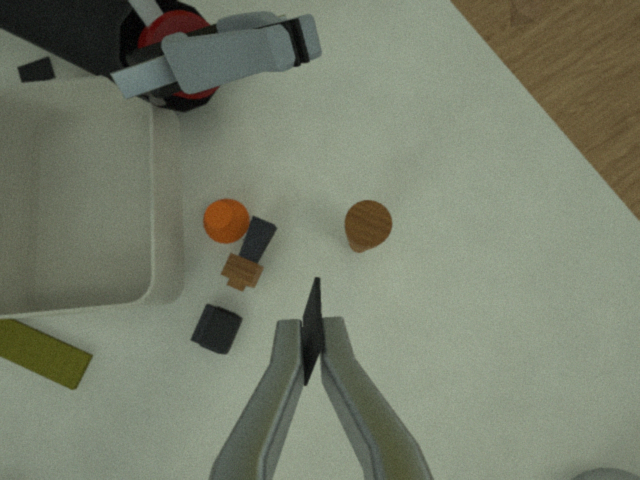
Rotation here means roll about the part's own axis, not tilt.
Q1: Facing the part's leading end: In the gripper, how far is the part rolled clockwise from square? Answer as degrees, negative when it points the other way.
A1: -13

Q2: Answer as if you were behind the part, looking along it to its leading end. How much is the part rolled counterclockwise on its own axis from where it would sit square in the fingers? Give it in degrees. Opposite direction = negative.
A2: -13

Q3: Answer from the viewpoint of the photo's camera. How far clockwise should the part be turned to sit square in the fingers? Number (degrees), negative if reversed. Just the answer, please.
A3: -13

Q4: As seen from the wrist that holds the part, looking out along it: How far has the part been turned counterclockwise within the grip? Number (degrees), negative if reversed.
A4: -13
